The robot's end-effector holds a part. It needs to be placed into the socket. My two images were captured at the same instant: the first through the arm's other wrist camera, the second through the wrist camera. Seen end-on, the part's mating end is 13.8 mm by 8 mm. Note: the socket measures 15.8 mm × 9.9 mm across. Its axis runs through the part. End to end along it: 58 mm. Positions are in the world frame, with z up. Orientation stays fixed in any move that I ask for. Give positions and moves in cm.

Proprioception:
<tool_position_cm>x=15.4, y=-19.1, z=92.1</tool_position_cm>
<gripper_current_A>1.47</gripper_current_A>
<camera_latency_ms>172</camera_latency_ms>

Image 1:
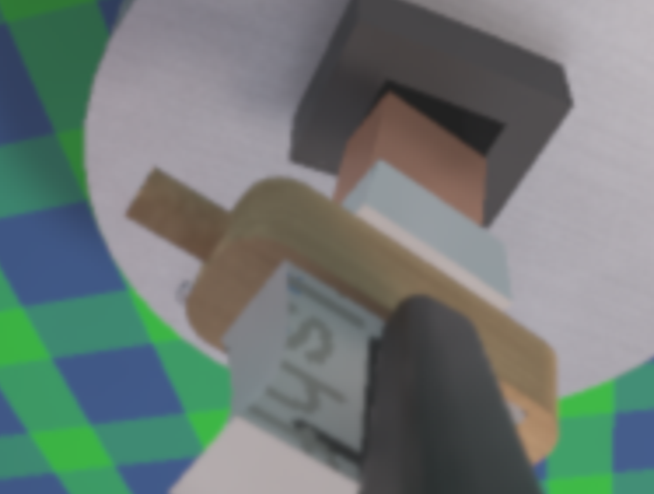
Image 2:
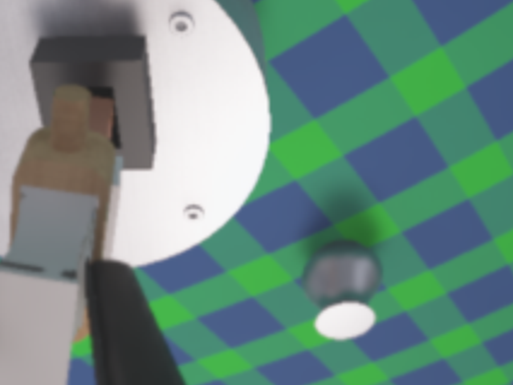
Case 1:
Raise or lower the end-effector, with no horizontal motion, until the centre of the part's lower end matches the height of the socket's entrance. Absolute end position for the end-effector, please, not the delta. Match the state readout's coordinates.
x=15.4, y=-19.1, z=91.6
